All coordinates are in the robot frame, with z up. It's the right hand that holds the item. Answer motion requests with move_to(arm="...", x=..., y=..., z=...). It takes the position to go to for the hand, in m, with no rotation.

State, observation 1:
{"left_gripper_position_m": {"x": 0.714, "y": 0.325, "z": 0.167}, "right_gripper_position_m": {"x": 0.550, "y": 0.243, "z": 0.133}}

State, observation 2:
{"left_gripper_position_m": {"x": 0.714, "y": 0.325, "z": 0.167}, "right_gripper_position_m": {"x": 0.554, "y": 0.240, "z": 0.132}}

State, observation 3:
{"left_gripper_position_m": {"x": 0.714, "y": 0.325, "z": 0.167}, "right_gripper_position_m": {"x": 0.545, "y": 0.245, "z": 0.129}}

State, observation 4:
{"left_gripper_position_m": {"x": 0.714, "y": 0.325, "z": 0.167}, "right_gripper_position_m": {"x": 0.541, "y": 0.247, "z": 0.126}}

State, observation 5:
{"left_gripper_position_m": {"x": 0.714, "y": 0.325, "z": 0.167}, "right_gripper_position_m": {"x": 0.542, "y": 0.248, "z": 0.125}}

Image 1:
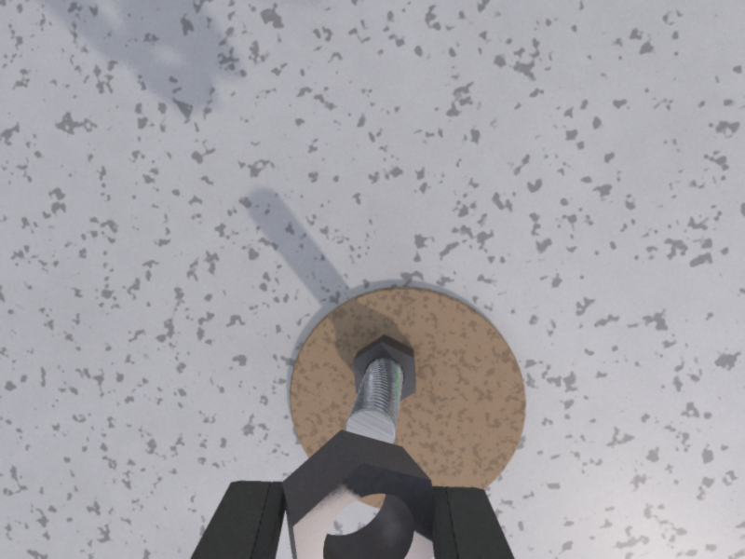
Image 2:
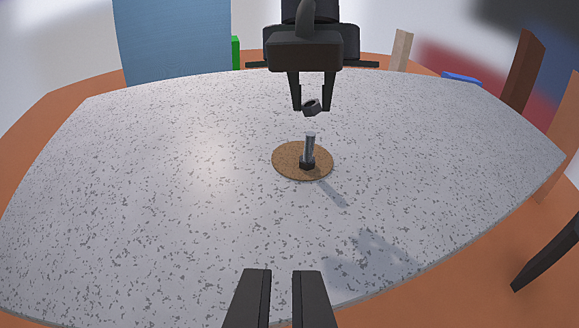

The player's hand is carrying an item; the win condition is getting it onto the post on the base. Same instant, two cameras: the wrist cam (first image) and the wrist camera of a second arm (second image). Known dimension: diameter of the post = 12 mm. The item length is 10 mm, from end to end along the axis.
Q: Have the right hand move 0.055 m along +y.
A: move_to(arm="right", x=0.542, y=0.303, z=0.125)

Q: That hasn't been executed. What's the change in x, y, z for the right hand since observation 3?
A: {"x": -0.003, "y": 0.003, "z": -0.004}

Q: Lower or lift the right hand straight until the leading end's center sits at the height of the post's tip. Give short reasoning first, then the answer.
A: Now at {"x": 0.542, "y": 0.248, "z": 0.125}
Move by {"x": 0.000, "y": 0.000, "z": -0.030}
x: 0.542 + 0.000 = 0.542
y: 0.248 + 0.000 = 0.248
z: 0.125 - 0.030 = 0.095
Answer: move_to(arm="right", x=0.542, y=0.248, z=0.095)
